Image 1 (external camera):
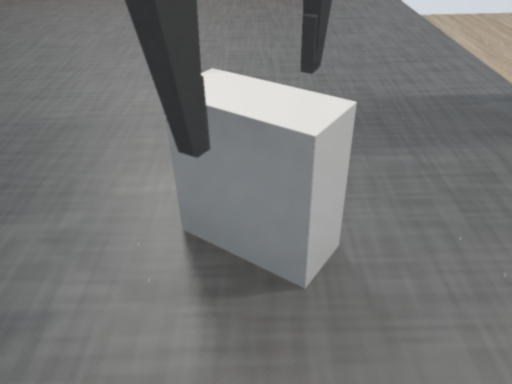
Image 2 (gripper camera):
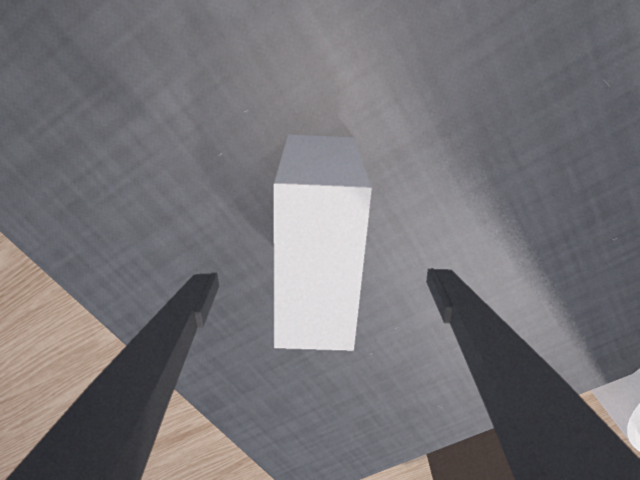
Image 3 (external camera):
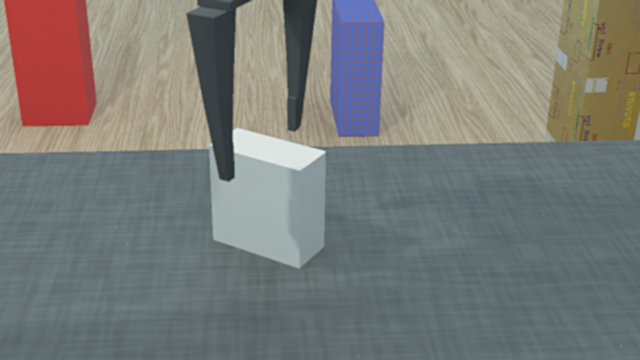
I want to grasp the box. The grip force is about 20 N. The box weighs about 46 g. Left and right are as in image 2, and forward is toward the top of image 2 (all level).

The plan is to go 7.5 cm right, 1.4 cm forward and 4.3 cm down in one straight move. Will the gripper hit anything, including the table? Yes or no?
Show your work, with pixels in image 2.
Path of the gripper's tip: (322, 276) to (478, 202)
Height above the table: 7.2 cm to 2.9 cm
After 2.7 cm, a finger hits the box at (274, 280).
Answer: Yes
